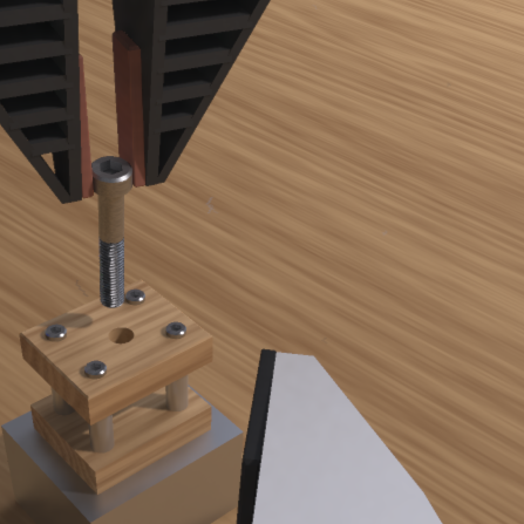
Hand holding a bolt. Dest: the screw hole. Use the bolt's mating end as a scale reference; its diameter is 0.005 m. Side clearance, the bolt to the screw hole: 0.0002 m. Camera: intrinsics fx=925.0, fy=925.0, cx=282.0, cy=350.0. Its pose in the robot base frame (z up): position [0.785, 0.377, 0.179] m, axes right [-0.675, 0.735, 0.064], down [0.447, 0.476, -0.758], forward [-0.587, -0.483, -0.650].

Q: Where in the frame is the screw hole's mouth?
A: (121, 335)
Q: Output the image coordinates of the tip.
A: (112, 300)
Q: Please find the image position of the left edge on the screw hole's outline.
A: (108, 336)
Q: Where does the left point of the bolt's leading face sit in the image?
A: (100, 300)
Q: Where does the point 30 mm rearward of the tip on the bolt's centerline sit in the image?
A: (111, 183)
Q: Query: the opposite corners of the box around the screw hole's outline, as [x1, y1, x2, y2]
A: [108, 327, 134, 343]
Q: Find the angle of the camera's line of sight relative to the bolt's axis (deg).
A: 45°
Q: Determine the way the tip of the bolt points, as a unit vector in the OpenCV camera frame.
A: [-0.13, 0.67, 0.73]
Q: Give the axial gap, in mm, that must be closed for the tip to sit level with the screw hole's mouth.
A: 6 mm
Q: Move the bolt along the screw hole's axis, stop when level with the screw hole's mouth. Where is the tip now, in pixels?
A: (113, 324)
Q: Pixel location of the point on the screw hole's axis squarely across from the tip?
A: (119, 311)
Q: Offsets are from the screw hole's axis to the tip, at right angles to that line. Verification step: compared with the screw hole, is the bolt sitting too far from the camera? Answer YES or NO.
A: YES
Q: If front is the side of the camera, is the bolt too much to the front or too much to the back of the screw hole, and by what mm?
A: Too much to the back, 4 mm.
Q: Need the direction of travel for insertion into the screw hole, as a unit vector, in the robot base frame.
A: [0.00, 0.00, -1.00]
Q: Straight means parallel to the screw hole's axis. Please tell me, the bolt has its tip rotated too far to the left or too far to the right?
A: Too far to the left.
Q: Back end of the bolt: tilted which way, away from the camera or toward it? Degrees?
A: Toward the camera, 7°
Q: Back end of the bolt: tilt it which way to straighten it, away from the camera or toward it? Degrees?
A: Away from the camera, 7°
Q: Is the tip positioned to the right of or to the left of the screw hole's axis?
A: left
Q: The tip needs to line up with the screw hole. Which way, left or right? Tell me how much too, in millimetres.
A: right, 1 mm
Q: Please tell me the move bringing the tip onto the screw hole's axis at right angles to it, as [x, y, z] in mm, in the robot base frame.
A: [1.2, 3.8, 0.0]
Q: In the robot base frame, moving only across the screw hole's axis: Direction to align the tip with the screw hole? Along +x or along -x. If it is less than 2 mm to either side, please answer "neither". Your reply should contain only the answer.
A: neither
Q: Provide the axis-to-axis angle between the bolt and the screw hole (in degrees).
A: 7°
